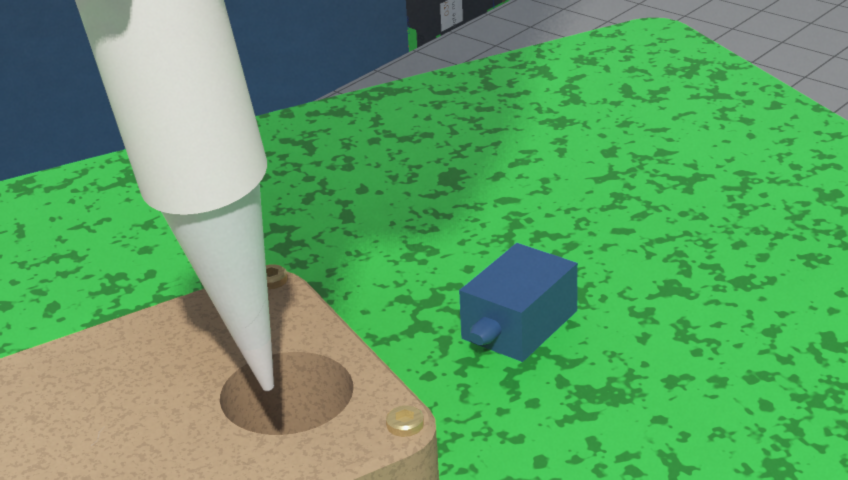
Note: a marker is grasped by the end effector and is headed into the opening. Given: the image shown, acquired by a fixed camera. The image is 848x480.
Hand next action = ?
Tilt the marker's top 7 deg right and 5 deg to the far side, pivoting on its lower end. Move the marker 0.0027 m right and 0.0032 m to the far side. Then guide it straight in.

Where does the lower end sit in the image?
(268, 386)

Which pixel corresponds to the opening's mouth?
(286, 391)

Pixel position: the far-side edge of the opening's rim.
(281, 352)

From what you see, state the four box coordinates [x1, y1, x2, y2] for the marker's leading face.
[262, 382, 273, 390]

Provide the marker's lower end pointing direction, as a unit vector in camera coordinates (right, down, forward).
[0.15, 0.78, 0.60]

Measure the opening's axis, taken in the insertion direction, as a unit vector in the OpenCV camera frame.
[0.05, 0.85, 0.53]

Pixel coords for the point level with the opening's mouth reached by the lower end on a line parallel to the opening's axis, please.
(270, 406)
